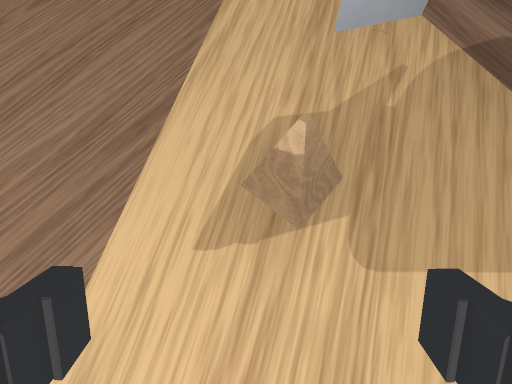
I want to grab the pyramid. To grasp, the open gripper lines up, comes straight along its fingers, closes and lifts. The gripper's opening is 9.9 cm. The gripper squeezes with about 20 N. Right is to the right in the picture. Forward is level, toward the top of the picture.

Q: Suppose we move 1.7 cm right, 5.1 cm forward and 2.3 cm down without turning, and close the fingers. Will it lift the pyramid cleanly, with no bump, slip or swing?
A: No.

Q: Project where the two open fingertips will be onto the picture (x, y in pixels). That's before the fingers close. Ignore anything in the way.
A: (176, 185) and (415, 186)

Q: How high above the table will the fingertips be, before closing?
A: 1.4 cm

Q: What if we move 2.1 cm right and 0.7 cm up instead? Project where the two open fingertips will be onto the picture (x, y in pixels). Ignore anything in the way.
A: (152, 299) and (508, 301)
